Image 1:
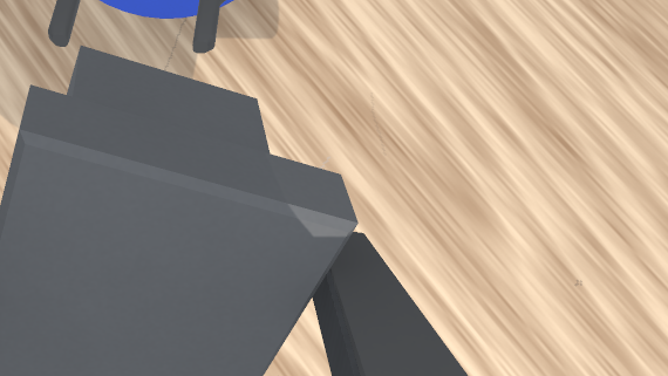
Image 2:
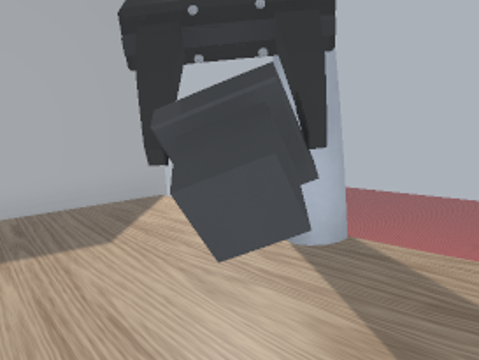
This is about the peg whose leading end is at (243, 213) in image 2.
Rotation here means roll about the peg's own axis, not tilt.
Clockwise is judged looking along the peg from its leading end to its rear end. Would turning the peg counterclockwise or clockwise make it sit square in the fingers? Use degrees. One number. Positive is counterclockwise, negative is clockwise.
-18

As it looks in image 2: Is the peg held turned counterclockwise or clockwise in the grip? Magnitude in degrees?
Counterclockwise, 18°

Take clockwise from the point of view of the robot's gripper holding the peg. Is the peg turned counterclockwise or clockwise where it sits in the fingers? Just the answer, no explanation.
Clockwise
